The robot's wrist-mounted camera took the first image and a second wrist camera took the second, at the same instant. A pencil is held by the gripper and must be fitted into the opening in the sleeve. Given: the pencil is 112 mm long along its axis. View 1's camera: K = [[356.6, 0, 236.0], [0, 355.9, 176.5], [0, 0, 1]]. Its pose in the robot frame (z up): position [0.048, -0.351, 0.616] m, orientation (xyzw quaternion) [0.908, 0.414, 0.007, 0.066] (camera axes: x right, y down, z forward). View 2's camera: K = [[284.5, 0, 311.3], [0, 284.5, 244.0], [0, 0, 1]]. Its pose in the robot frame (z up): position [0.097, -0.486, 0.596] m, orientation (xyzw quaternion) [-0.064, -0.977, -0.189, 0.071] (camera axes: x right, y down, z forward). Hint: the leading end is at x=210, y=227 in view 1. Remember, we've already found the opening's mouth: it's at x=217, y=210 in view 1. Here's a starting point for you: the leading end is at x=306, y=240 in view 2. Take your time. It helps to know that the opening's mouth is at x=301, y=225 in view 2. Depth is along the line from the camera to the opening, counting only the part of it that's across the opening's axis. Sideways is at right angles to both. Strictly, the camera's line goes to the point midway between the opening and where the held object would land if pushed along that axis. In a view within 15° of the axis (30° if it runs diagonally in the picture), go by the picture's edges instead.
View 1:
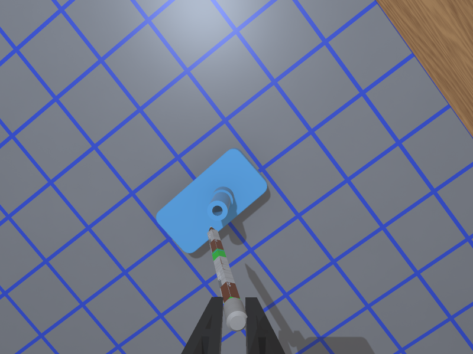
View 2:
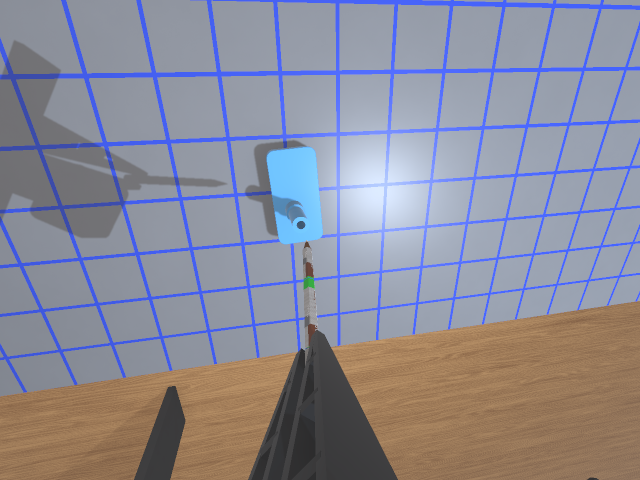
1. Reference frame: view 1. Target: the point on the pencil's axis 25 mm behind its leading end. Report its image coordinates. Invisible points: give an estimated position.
x=214, y=239
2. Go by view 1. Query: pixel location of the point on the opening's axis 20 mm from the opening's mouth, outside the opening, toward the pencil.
x=214, y=217
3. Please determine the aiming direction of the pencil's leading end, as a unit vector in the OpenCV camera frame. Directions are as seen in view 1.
[-0.15, -0.14, 0.98]
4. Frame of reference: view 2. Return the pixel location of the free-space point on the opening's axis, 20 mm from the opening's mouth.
x=304, y=232
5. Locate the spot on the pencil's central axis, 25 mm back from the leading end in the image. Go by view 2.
x=307, y=258
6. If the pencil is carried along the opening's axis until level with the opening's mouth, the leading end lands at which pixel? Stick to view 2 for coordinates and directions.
x=299, y=224
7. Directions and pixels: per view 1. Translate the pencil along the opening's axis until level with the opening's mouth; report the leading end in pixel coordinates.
x=217, y=212
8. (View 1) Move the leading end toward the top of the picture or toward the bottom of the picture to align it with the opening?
up
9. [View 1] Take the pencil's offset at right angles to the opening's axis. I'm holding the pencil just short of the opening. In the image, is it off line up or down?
down
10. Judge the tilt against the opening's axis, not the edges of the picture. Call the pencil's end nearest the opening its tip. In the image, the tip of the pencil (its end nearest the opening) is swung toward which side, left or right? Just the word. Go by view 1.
left
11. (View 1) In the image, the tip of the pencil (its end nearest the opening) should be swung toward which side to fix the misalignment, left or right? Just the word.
right
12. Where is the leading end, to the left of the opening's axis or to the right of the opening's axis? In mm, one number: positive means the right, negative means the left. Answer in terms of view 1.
-0.2
